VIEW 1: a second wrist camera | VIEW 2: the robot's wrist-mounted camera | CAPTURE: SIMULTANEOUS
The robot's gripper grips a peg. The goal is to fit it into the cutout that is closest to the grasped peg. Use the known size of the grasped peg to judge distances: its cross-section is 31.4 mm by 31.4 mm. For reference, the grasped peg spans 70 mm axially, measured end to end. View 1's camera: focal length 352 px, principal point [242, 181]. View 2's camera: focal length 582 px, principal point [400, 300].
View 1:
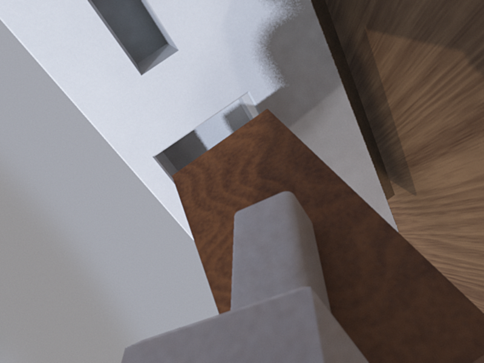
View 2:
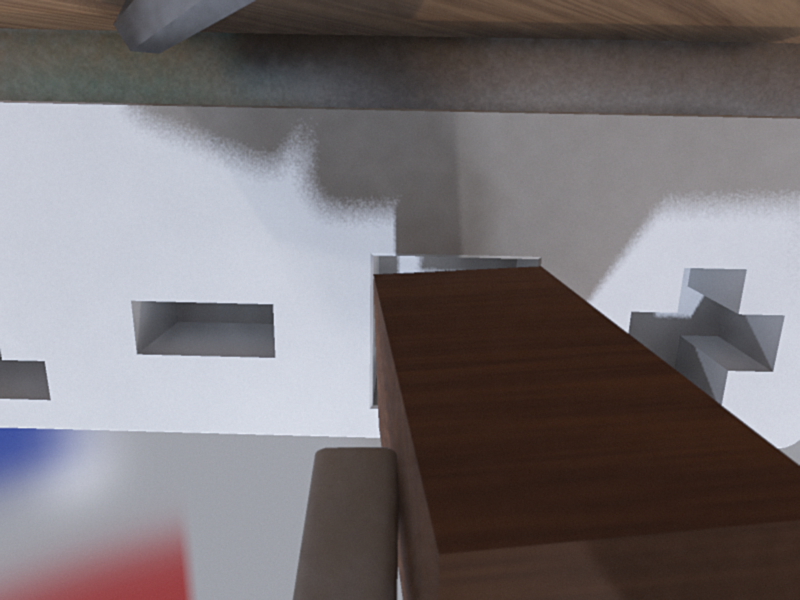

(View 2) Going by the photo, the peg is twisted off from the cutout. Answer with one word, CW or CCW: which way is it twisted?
CCW
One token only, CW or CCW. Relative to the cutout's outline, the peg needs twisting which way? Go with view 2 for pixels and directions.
CW
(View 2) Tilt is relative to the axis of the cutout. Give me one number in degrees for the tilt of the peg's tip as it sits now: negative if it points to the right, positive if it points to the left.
+6°
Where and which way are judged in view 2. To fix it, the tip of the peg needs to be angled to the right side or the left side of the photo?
It needs to be angled to the right side.
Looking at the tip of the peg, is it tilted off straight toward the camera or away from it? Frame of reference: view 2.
Toward
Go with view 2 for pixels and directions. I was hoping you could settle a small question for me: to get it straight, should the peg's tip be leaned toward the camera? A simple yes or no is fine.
No
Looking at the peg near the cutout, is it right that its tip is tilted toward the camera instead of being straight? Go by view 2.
Yes
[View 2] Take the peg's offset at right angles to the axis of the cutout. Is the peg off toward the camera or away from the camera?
toward the camera
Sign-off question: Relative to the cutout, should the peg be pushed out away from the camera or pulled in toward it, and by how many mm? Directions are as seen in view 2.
Out away from the camera, 1.6 mm
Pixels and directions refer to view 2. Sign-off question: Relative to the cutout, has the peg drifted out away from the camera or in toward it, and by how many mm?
In toward the camera, 1.6 mm
